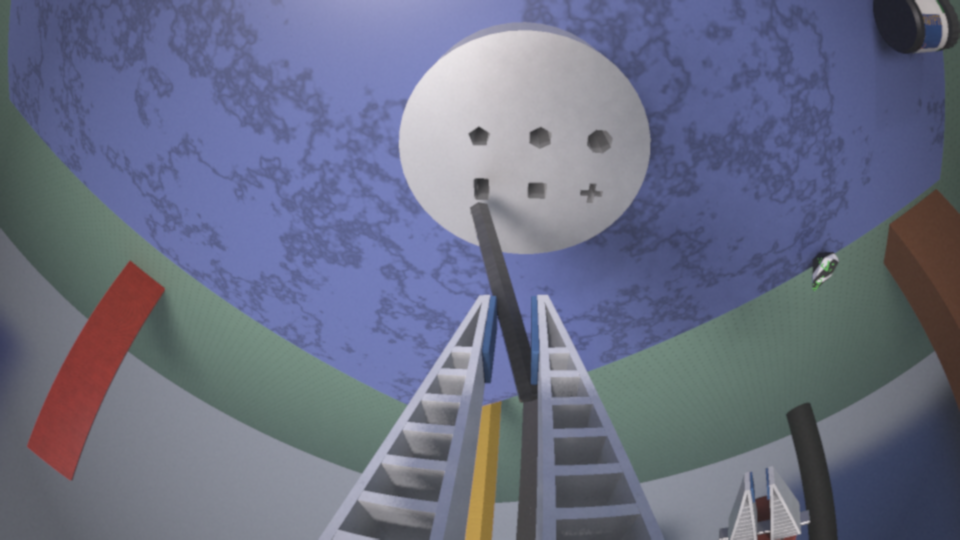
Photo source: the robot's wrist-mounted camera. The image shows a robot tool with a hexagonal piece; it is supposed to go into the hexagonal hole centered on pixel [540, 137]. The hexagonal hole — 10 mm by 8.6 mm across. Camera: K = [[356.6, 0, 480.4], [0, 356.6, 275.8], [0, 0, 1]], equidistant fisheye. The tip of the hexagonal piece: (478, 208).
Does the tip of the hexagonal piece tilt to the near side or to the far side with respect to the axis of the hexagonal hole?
Near side
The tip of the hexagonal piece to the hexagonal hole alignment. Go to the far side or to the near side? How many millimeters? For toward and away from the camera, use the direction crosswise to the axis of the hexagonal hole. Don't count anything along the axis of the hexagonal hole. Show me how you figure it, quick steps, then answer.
Tip at (478, 208), hexagonal hole at (540, 137)
Gap along the axis ≈ 11.0 mm
Pushed straight in, it lands at (480, 194)
Its miss has a component of 58.7 px to the far side
Scale that way ≈ 2.1 px/mm
Offset = 58.7 / 2.1 = 28.0 mm
So: 28.0 mm to the near side
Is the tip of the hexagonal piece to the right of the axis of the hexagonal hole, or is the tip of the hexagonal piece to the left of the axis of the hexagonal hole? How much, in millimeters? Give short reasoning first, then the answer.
Tip at (478, 208), hexagonal hole at (540, 137)
Gap along the axis ≈ 11.0 mm
Pushed straight in, it lands at (480, 194)
Its miss has a component of 57.7 px left
Scale that way ≈ 2.42 px/mm
Offset = 57.7 / 2.42 = 23.8 mm
So: 23.8 mm left
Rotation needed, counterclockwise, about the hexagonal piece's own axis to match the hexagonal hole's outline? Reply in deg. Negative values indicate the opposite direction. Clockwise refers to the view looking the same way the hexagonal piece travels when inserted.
-3
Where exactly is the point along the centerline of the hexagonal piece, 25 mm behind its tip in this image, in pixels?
(492, 255)
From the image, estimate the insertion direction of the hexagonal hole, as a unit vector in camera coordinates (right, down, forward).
[0.08, -0.72, 0.69]
